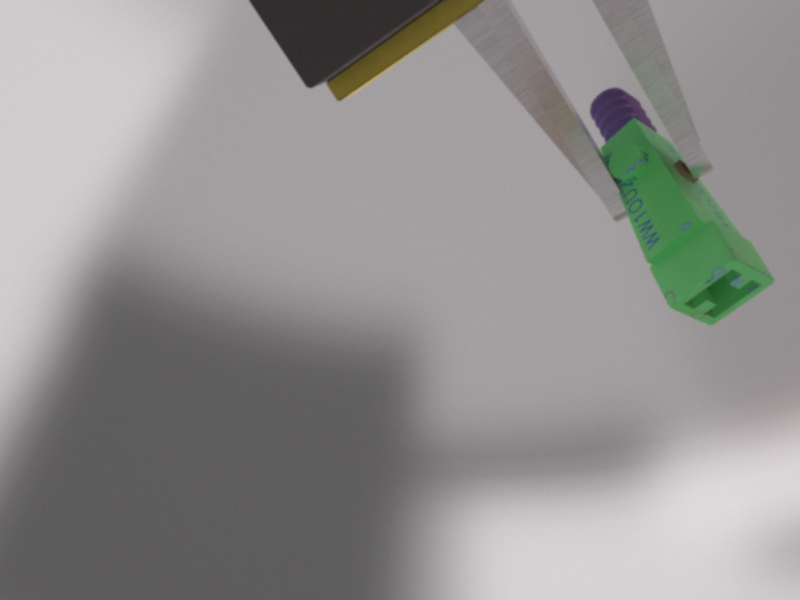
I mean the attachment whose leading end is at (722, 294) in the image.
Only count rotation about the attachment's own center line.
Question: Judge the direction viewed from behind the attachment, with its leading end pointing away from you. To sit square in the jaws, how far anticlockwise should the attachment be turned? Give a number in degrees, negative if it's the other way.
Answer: 16
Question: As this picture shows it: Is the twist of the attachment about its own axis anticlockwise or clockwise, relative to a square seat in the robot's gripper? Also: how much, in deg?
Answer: 16 deg anticlockwise
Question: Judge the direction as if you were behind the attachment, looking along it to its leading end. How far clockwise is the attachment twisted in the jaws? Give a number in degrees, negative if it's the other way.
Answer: 16
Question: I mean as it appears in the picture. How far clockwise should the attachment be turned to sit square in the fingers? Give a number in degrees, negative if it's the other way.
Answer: 16
